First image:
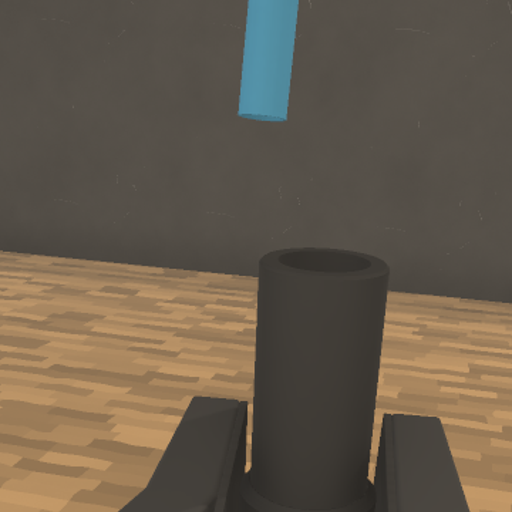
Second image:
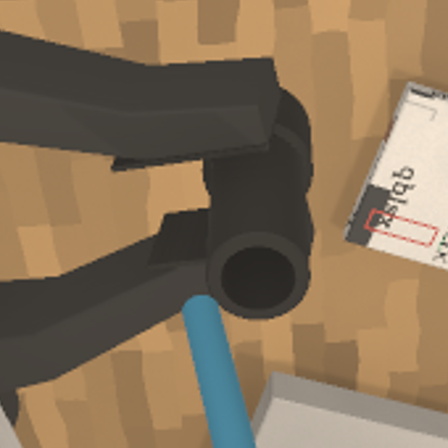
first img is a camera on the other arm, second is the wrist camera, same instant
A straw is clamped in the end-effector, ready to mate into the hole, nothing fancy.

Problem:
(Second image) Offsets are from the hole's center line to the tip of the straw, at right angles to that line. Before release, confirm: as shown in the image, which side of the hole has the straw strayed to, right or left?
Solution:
Left
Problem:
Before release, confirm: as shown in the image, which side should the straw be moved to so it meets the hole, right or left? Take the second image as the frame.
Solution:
Right
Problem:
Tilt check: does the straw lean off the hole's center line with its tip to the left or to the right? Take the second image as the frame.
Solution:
Left
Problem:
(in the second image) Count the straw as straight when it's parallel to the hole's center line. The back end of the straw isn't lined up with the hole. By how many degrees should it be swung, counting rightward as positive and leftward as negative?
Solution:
-10°
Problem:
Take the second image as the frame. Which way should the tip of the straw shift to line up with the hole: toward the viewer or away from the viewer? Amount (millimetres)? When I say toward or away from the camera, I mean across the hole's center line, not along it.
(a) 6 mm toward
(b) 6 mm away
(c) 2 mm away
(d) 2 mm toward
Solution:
b
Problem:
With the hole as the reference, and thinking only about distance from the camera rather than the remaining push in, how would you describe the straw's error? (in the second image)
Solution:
Closer to the camera than the target
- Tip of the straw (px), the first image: [262, 117]
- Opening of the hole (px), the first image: [324, 261]
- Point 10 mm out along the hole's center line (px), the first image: [330, 178]
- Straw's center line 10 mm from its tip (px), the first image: [271, 19]
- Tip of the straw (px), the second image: [200, 310]
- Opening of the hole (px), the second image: [258, 278]
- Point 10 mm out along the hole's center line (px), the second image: [258, 317]
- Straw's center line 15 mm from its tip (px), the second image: [216, 376]
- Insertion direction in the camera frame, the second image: [0.00, -0.71, 0.70]
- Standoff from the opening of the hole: 17 mm
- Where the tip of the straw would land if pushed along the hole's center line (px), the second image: [204, 245]
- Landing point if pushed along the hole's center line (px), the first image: [256, 269]
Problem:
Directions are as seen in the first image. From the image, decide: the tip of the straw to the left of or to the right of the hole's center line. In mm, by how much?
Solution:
Left, 8 mm
